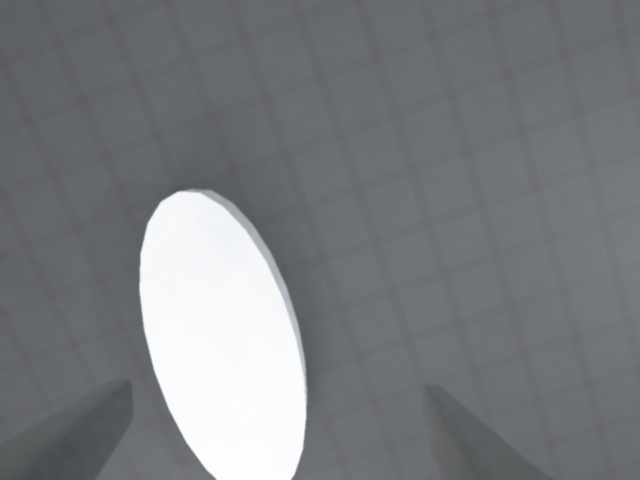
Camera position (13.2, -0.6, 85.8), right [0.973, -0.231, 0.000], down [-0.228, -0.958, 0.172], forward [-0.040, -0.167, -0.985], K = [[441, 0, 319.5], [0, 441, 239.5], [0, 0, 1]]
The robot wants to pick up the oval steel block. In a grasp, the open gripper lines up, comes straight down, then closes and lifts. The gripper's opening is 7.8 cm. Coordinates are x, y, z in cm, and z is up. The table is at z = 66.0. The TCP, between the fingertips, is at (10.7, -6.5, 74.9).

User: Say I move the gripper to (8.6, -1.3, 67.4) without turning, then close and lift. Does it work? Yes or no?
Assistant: No

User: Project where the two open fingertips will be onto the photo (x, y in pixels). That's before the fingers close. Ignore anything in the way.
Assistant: (123, 204) and (309, 208)

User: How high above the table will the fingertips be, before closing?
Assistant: 1.4 cm
